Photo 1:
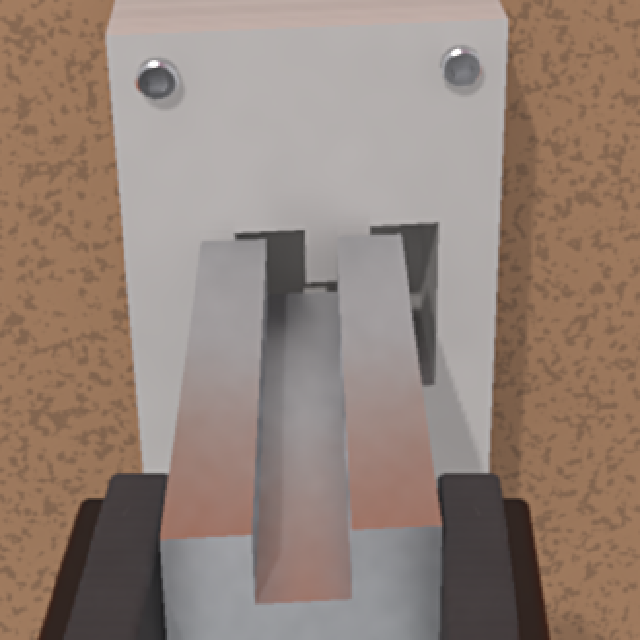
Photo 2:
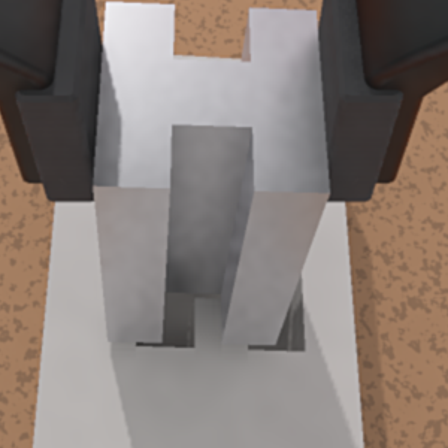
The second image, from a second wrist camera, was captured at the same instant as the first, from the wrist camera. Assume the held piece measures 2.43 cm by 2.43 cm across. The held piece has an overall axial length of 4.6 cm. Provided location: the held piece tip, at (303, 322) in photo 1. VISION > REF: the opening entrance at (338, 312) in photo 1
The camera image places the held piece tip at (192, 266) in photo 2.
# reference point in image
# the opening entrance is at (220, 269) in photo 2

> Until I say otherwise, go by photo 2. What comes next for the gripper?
Tilt the held piece's back end 2° to the right, pivoting on its tip. Shift the held piece 4.3 mm to the right and 1.2 mm further from the camera. Then guide it straight in.

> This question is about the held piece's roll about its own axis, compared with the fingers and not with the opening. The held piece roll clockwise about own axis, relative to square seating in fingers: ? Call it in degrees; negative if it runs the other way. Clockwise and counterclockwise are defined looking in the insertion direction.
0
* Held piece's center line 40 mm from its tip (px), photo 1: (304, 587)
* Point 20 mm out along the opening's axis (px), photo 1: (350, 426)
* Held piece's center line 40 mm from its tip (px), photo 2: (208, 120)
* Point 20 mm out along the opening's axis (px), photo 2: (237, 212)
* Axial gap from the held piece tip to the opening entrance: 1.3 mm
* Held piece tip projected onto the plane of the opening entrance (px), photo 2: (191, 269)
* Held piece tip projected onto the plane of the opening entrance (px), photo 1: (303, 315)
